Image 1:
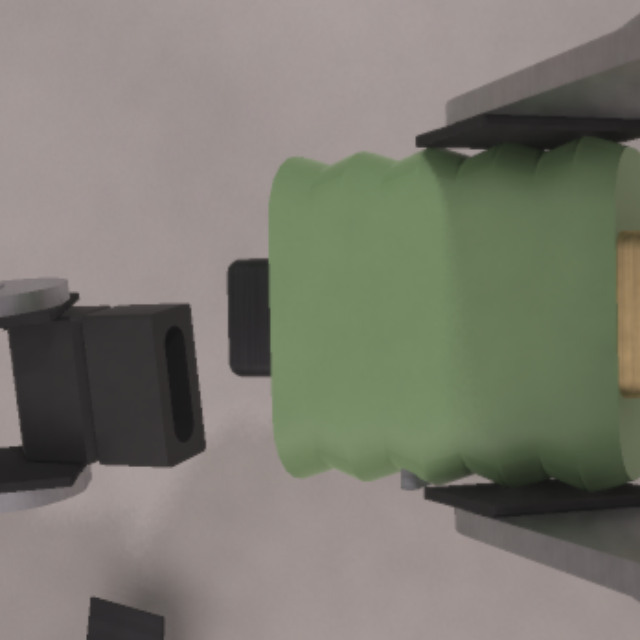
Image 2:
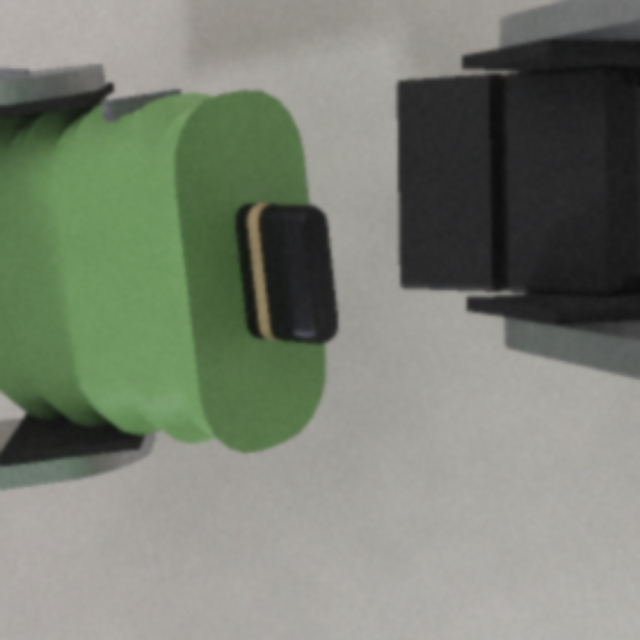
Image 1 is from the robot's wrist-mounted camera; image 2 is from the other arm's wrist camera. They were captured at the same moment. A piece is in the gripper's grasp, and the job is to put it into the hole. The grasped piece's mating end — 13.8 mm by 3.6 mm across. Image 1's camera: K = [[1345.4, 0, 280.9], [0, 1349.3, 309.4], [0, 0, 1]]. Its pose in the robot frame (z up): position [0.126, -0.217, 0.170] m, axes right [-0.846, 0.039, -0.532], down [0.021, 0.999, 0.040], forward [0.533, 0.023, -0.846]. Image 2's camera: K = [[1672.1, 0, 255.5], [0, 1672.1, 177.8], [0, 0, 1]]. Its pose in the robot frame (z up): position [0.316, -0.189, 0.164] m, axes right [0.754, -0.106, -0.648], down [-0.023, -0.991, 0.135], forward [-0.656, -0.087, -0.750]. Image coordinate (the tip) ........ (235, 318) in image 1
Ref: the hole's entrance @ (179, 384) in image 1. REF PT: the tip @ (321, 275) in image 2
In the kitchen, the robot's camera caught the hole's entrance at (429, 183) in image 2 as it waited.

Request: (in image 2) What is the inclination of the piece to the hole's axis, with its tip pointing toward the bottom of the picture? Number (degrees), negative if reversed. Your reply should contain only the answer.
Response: 1
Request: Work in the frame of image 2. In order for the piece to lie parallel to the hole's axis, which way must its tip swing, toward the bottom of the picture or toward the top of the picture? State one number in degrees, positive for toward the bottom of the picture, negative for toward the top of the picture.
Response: -1
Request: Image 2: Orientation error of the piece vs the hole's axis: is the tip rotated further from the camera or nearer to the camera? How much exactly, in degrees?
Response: nearer, 1°
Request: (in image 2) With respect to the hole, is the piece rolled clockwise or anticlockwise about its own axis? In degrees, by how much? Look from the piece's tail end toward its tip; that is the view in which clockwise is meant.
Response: clockwise, 8°
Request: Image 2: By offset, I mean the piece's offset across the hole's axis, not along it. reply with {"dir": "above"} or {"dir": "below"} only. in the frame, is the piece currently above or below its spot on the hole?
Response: {"dir": "below"}
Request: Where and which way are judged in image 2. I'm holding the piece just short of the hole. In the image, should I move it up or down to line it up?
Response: up
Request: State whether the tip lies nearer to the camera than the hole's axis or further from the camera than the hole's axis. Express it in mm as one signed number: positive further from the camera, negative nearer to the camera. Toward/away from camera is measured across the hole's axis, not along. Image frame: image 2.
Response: -2.8
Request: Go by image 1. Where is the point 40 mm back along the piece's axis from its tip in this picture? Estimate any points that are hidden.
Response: (570, 314)
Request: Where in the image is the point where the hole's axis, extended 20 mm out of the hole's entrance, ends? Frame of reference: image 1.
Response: (322, 384)
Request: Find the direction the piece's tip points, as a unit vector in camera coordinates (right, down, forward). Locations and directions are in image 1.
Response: [-0.89, 0.01, 0.46]
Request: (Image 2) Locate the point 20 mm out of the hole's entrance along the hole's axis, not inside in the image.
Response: (274, 186)
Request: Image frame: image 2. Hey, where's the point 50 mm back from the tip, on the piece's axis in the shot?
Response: (14, 257)
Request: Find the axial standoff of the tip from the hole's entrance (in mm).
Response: 10.9 mm
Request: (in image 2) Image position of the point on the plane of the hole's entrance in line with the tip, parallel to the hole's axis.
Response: (409, 278)
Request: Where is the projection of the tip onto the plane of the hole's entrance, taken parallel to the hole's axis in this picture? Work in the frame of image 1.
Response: (157, 319)
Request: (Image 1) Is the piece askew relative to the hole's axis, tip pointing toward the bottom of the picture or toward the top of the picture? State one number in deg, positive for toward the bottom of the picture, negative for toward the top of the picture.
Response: -1
